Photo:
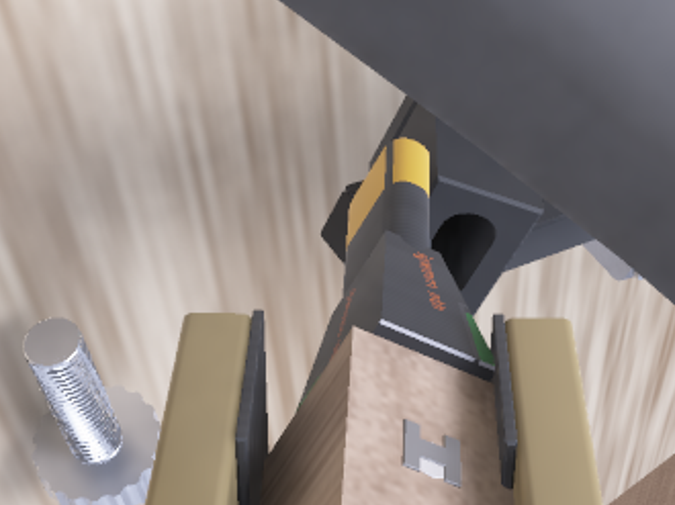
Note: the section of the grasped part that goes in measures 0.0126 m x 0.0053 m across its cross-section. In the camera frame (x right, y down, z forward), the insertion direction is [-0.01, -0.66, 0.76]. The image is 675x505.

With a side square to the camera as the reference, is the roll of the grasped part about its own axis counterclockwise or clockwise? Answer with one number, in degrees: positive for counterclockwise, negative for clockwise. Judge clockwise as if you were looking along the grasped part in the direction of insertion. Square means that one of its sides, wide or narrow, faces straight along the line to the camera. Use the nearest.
-26
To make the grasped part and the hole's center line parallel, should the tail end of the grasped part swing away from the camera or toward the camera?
away
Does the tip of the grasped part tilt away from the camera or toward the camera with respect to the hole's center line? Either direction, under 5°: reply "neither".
away
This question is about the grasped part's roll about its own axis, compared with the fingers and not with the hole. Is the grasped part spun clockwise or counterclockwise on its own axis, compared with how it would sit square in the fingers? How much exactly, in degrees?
clockwise, 27°
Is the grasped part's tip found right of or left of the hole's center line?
left
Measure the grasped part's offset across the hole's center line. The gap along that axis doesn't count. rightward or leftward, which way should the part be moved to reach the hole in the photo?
rightward
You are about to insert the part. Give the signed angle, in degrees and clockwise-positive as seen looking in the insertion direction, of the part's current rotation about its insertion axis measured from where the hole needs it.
+4°
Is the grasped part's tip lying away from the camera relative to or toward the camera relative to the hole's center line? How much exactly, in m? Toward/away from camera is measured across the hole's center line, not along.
toward, 0.0121 m
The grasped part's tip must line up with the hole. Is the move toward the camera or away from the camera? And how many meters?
away, 0.0121 m
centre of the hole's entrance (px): (452, 256)
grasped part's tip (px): (389, 181)
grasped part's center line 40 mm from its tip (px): (379, 439)
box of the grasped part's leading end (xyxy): [351, 138, 427, 223]
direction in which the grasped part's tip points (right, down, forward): [0.01, -0.56, 0.83]
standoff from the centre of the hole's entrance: 0.0007 m
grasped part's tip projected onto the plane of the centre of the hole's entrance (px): (389, 177)
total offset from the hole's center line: 0.0140 m
